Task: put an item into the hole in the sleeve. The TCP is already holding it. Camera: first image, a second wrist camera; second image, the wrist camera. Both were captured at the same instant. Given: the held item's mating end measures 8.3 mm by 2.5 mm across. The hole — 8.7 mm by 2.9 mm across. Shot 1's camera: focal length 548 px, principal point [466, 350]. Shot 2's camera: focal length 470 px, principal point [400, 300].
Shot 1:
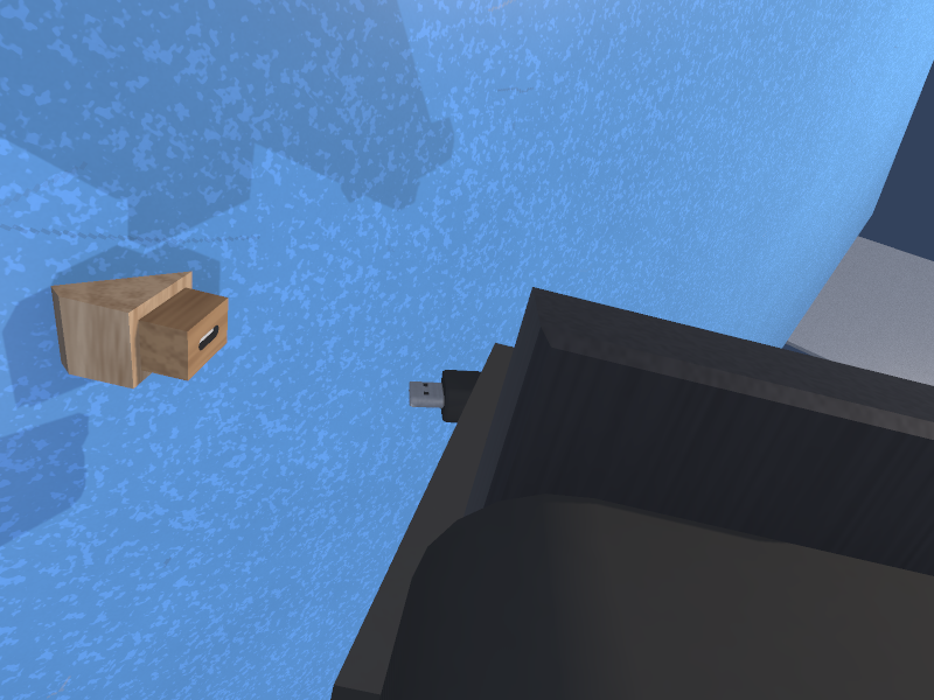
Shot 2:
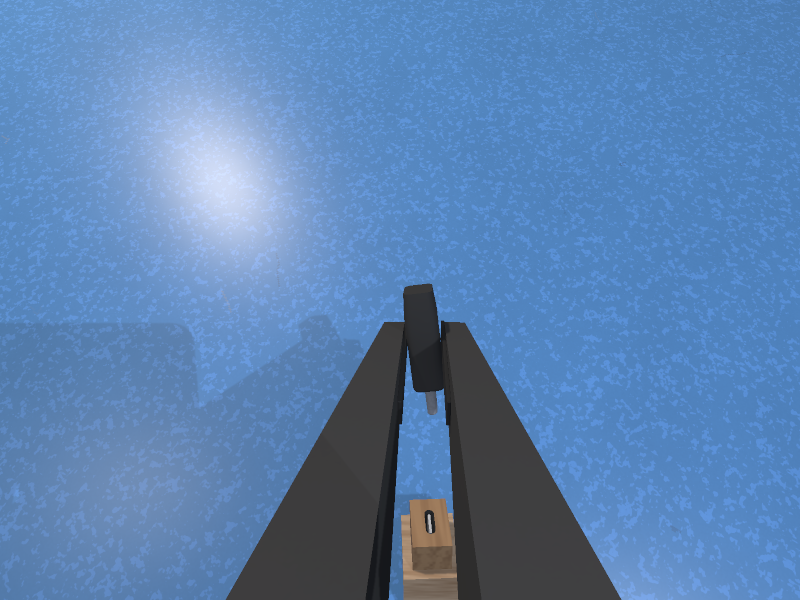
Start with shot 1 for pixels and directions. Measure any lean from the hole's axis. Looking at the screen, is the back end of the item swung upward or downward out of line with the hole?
upward
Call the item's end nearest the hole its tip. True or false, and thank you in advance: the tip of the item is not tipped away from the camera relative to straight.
True
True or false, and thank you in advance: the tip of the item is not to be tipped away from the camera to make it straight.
False
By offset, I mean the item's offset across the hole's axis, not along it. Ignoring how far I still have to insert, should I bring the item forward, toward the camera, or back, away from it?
I should bring it back.
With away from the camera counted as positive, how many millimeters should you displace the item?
2.7 mm
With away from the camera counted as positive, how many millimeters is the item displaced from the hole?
-2.7 mm
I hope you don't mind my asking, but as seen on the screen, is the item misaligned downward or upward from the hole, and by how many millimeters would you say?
Downward, 1.8 mm
